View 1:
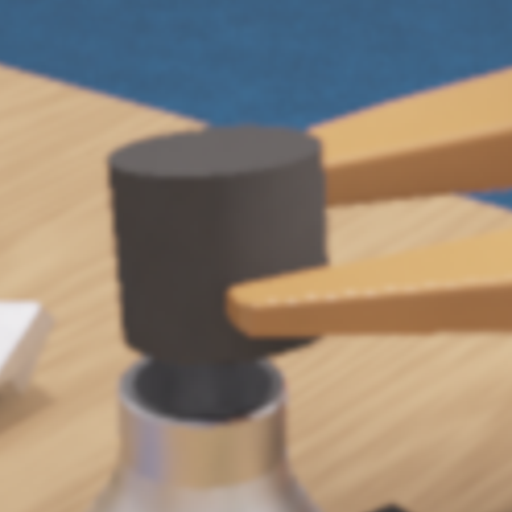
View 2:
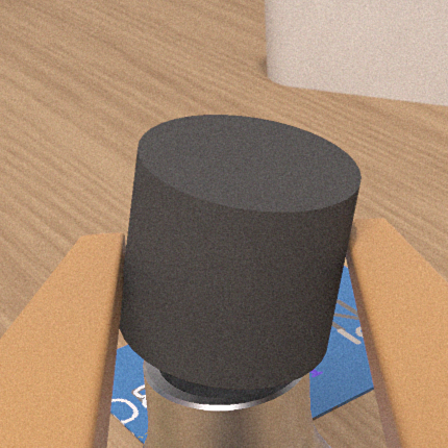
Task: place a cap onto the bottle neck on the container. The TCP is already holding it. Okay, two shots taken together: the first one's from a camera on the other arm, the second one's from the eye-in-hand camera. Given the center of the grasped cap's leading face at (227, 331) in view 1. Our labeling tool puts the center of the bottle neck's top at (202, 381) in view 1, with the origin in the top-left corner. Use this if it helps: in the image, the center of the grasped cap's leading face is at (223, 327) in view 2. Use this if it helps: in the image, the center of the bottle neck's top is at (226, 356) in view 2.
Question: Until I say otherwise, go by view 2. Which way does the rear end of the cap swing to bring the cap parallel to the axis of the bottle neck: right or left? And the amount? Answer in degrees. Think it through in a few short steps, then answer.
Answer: Bottom at (223, 327)
20 mm back along its center line: (242, 210)
If it were straight, that would be at (216, 210)
The difference has a component of 25.6 px right
At about 6.89 px/mm, that's 25.6 / 6.89 = 3.7 mm
Its rear end leans asin(3.7 / 20) = 11° that way, so its bottom points left
Answer: left, 11°

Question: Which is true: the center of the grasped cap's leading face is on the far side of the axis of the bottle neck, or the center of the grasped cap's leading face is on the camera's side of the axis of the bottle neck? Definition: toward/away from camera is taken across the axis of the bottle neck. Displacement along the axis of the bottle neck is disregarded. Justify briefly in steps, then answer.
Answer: View 2: bottom at (223, 327), bottle neck at (226, 356)
View 1: bottom at (227, 331), bottle neck at (202, 381)
Let g be the gap along the axis, d the offset away from view 2's camera, and s the offset to the right in view 2
s ≈ -0.1 mm
In view 2 it looks 4.4 mm out along the axis: 0.83 g + 0.56 d = 4.4
In view 1 it looks 3.7 mm across the axis (right is positive): -0.94 d - 0.35 s = 3.7
Solving: g = 7.9 mm, d = -3.9 mm
Answer: camera's side
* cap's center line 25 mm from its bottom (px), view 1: (216, 171)
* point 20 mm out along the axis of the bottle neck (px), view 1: (202, 265)
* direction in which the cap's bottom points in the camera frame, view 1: [0.08, 0.93, 0.36]
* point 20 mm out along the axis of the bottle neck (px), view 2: (219, 245)
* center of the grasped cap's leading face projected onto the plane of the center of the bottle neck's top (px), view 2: (226, 371)
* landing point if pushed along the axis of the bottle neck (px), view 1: (227, 377)

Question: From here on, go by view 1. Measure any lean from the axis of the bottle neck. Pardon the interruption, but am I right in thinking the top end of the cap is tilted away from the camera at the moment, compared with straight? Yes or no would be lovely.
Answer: Yes
